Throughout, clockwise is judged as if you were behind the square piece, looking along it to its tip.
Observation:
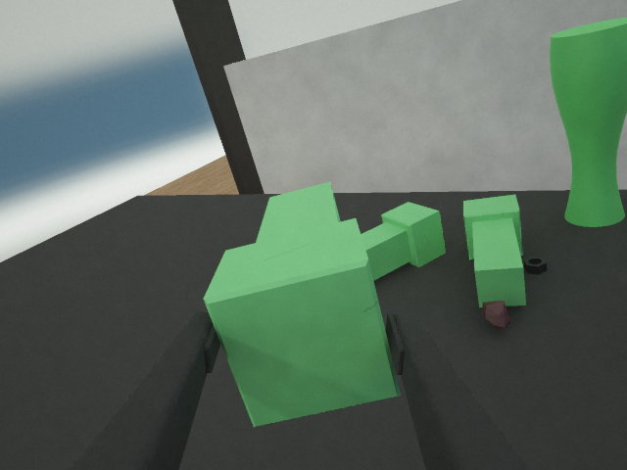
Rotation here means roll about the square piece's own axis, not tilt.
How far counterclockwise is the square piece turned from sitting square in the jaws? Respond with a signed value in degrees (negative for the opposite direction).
16
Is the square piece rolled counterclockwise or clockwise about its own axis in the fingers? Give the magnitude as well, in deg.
counterclockwise, 16°
